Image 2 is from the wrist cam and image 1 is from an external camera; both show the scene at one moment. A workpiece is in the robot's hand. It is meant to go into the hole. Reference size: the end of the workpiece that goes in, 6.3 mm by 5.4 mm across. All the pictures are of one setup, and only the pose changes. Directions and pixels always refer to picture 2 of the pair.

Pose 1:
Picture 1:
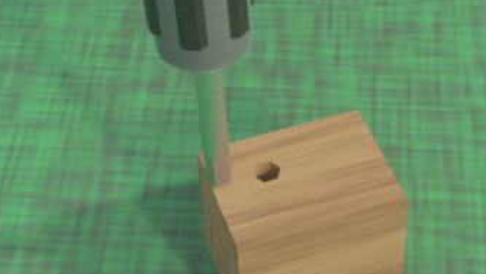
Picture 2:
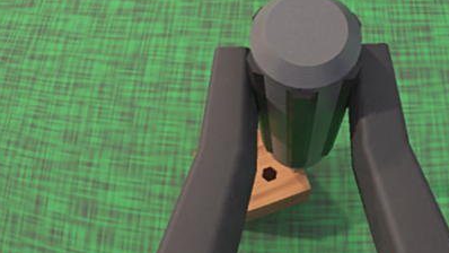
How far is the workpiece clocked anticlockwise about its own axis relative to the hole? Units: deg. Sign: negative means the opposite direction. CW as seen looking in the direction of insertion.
-3
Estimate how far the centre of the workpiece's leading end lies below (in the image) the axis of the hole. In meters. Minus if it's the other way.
-0.0034
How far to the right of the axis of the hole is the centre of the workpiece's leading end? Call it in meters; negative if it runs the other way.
0.0112

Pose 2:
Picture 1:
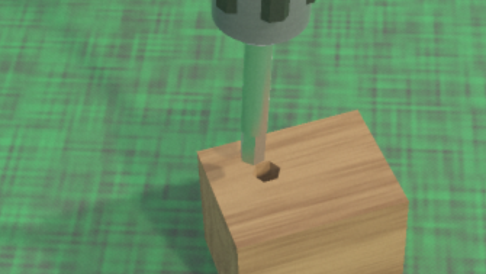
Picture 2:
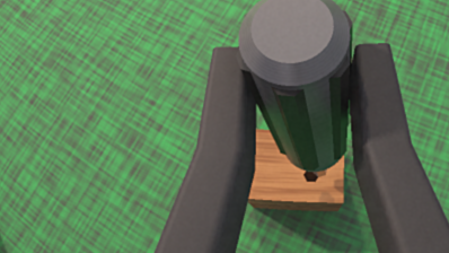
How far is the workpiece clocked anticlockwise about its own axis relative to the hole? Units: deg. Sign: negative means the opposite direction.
18
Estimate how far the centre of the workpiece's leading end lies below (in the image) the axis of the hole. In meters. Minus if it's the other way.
-0.0006
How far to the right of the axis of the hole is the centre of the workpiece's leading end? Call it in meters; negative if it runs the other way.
0.0037

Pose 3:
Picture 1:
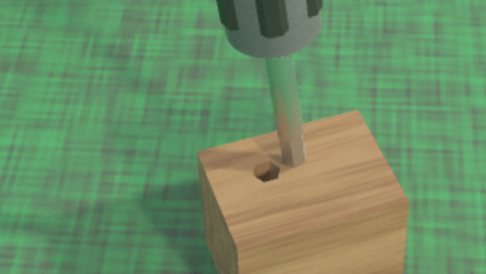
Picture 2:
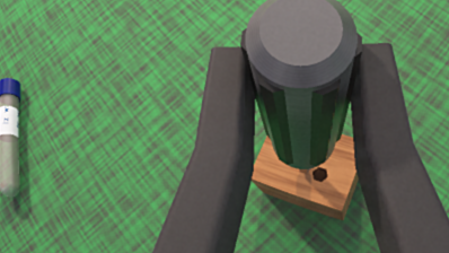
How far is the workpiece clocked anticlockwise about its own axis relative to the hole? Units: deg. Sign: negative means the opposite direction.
10
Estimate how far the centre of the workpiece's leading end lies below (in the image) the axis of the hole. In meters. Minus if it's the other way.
-0.0030
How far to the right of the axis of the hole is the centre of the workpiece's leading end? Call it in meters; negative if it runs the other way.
-0.0064

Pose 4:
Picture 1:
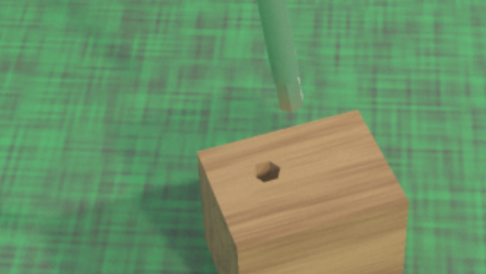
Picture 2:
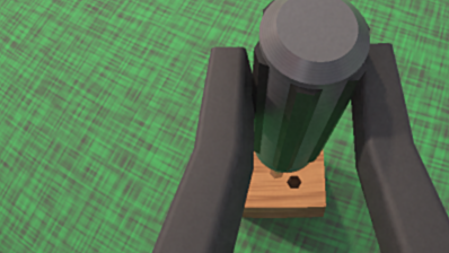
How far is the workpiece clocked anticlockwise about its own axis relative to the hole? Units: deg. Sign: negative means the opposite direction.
13
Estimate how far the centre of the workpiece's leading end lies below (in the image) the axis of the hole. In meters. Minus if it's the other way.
0.0004
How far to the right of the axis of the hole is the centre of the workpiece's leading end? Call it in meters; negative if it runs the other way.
-0.0067

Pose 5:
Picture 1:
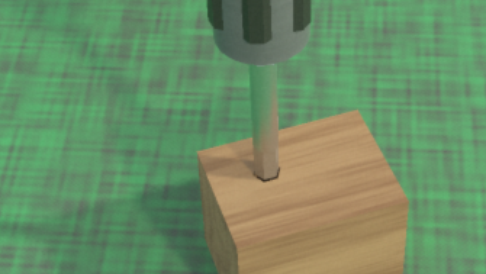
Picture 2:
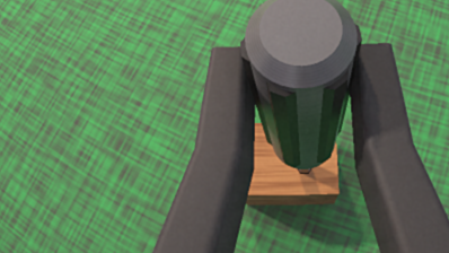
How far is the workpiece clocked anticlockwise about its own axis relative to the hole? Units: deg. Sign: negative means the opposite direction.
0
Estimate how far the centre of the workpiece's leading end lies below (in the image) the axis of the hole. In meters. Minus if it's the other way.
0.0000
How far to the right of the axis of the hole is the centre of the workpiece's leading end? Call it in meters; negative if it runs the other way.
0.0000

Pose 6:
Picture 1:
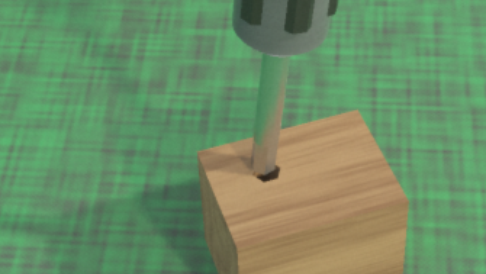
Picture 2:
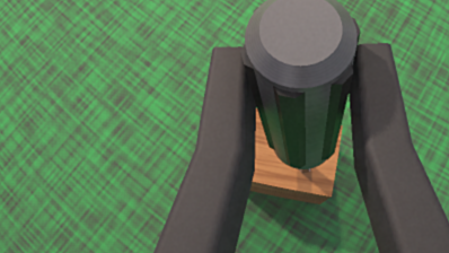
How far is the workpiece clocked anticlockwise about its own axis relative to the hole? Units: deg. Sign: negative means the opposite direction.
20
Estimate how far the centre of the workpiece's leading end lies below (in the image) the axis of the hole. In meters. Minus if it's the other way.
0.0016
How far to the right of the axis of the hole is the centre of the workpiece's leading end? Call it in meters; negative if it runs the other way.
0.0003
